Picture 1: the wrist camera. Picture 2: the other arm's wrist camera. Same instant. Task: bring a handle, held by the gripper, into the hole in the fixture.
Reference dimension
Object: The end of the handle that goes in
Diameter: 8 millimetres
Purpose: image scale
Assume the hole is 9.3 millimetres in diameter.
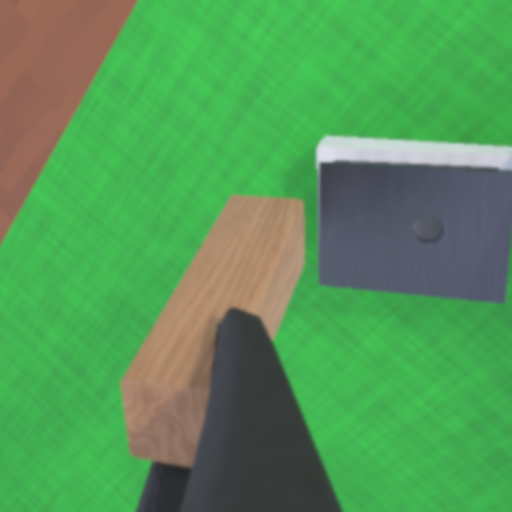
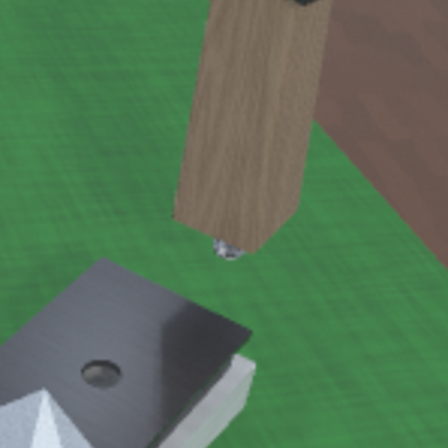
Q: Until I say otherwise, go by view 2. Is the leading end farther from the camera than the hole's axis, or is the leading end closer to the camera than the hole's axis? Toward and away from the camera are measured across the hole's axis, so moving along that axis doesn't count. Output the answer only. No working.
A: Farther
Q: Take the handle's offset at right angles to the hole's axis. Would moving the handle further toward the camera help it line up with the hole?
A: Yes
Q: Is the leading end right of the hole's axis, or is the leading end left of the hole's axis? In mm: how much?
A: 24 mm right
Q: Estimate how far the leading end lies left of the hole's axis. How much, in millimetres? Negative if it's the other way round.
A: -24
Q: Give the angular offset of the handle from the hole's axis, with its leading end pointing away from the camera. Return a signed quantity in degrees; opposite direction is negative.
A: 0
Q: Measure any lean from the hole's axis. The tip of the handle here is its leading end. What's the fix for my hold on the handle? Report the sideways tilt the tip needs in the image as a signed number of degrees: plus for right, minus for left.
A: -2°
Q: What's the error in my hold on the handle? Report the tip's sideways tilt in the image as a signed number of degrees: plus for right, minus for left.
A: 2°
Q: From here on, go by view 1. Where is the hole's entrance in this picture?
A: [428, 229]
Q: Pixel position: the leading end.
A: [274, 216]
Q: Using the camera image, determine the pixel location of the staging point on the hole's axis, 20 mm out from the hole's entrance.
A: [431, 258]
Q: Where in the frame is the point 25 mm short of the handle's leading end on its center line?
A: [255, 254]
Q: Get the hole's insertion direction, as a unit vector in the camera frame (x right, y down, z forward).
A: [0.24, -0.26, 0.93]
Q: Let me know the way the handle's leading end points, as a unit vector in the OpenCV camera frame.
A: [0.22, -0.29, 0.93]
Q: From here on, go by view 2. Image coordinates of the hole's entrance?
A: [101, 373]
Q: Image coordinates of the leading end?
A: [228, 249]
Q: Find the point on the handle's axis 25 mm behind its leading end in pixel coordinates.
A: [243, 161]
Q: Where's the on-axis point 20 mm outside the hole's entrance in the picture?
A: [109, 307]
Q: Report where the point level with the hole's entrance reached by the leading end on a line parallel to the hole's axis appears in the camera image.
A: [223, 276]
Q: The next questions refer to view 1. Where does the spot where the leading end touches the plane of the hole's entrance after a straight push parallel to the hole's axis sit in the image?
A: [280, 206]
